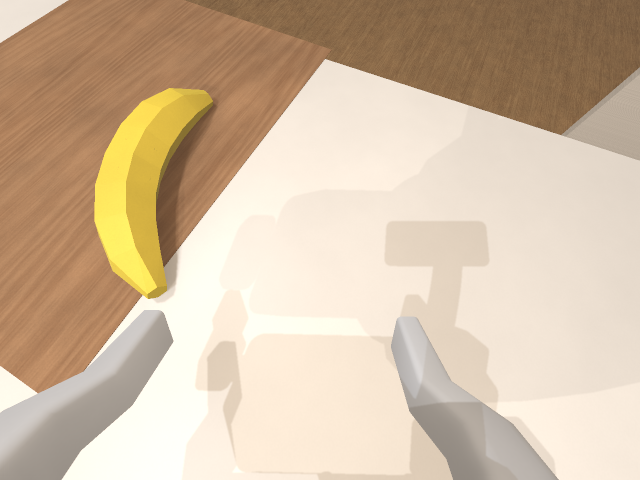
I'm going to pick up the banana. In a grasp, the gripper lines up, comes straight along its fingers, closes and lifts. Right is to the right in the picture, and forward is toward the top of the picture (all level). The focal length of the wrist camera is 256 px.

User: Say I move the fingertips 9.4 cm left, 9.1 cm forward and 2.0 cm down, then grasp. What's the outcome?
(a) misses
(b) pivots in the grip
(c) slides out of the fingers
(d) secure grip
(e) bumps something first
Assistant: d
